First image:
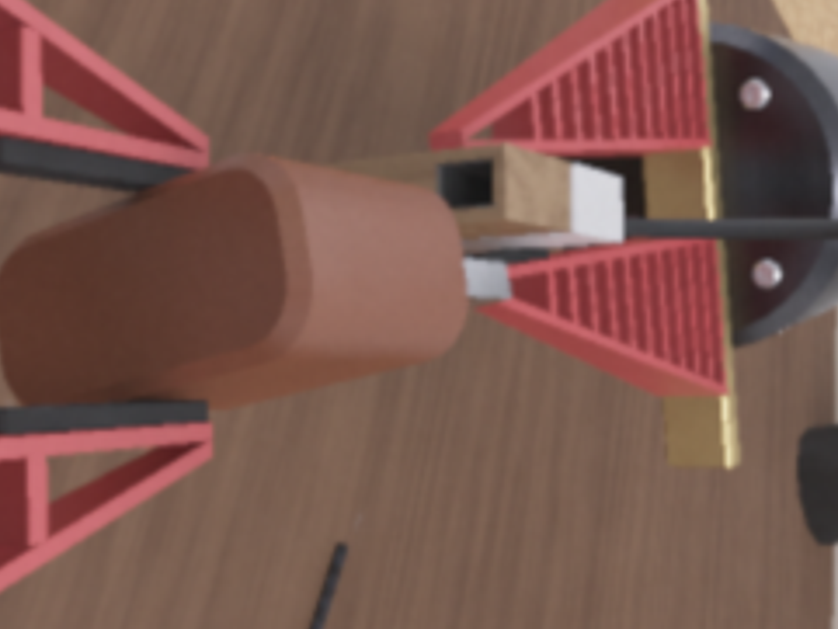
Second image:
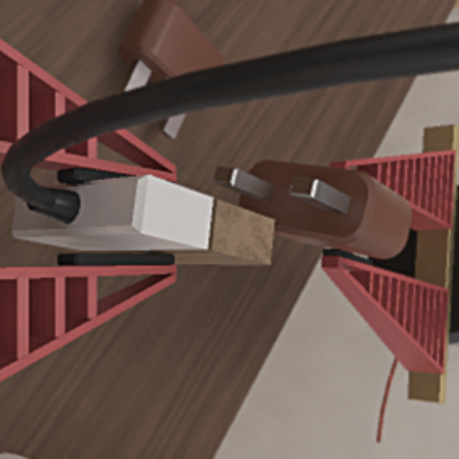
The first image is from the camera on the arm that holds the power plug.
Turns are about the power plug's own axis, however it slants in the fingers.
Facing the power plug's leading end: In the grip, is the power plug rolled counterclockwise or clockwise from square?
Clockwise
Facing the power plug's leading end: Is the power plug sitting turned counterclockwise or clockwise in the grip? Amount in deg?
Clockwise, 10°
